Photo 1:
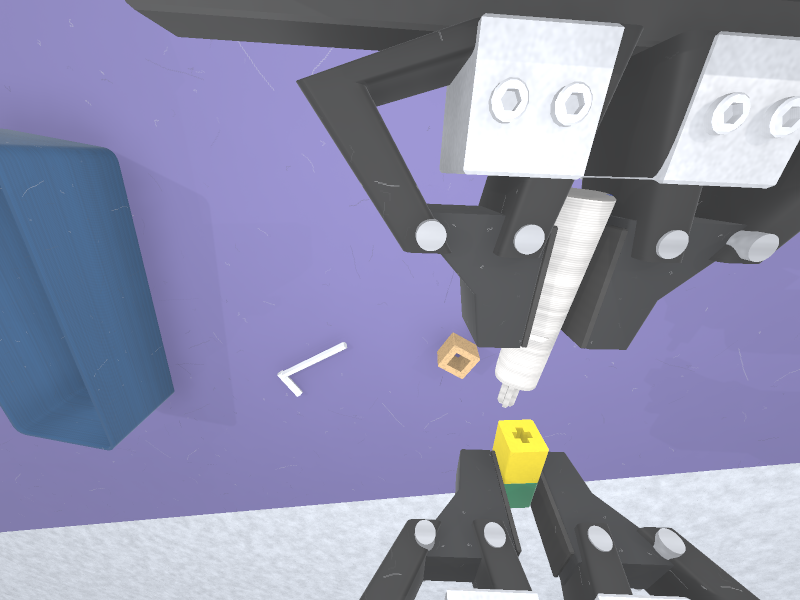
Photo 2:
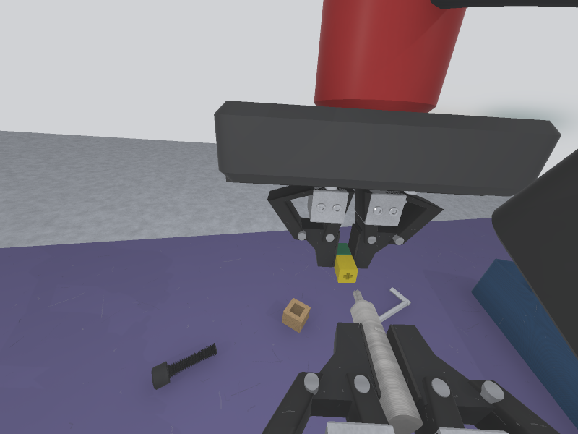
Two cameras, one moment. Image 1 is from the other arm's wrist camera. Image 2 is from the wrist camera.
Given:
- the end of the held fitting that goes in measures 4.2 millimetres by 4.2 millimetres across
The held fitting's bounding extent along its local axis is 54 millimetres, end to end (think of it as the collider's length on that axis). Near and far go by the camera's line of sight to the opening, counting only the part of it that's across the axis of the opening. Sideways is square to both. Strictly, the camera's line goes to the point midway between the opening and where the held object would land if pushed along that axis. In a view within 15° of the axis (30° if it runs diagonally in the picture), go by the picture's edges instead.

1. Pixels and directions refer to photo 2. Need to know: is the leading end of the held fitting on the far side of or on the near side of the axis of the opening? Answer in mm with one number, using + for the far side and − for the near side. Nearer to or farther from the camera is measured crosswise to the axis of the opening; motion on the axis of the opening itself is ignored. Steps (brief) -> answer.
Photo 2: tip at (356, 291), opening at (347, 276)
Photo 1: tip at (504, 403), opening at (522, 435)
Let g be the gap along the axis, d the offset away from photo 2's camera, and s the offset to the right in photo 2
s ≈ 1.6 mm
In photo 2 it looks 8.6 mm out along the axis: 0.72 g + 0.69 d - 0.01 s = 8.6
In photo 1 it looks -6.1 mm across the axis (right is positive): -0.81 d - 0.58 s = -6.1
Solving: g = 5.8 mm, d = 6.4 mm
So: +6.4

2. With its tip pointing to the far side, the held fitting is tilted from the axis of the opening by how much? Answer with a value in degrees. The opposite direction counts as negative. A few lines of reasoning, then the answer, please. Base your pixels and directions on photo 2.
Tip at (356, 291)
50 mm back along its center line: (396, 406)
If it were straight, that would be at (400, 415)
The difference has a component of 7.8 px to the near side
At about 1.36 px/mm, that's 7.8 / 1.36 = 5.7 mm
Its back end leans asin(5.7 / 50) = 7° that way, so its tip points to the far side
So: +7

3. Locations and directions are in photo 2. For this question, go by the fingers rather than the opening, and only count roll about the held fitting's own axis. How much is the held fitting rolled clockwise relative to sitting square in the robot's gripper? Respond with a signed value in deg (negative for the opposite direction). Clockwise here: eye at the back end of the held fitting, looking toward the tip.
+26

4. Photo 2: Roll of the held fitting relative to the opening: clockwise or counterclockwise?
Clockwise
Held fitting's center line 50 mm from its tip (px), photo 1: (572, 219)
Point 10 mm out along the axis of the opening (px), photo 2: (352, 290)
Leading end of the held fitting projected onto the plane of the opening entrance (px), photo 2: (353, 283)
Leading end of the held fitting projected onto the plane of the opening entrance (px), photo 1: (501, 419)

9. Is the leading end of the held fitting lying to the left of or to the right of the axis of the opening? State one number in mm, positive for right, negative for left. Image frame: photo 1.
-5.9

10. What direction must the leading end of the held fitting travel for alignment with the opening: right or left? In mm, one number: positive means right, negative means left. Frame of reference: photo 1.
+5.9
